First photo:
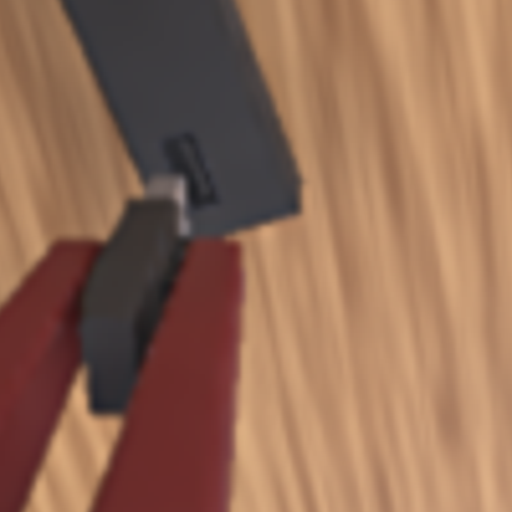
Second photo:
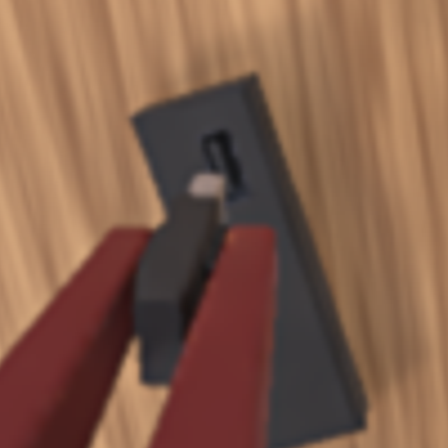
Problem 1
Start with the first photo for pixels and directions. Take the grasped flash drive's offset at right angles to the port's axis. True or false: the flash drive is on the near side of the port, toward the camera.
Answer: True

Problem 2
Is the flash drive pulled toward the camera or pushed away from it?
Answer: pulled

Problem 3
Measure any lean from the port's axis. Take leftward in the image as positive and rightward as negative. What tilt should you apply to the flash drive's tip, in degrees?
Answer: 3°

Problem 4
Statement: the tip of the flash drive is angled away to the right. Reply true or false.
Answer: true

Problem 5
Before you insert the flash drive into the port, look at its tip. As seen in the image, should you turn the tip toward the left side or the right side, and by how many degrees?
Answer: The left side, 3 degrees

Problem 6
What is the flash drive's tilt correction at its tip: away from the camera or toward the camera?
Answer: The tip needs 6° toward the camera.

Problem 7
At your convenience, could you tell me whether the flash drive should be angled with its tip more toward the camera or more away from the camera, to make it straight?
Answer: Toward

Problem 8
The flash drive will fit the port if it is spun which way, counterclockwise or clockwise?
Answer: counterclockwise

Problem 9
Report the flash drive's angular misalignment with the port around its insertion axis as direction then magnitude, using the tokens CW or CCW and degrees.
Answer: CW 18

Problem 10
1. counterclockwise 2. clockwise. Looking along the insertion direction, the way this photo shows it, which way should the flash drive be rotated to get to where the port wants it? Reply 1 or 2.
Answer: 1

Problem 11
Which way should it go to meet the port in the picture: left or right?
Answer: Right
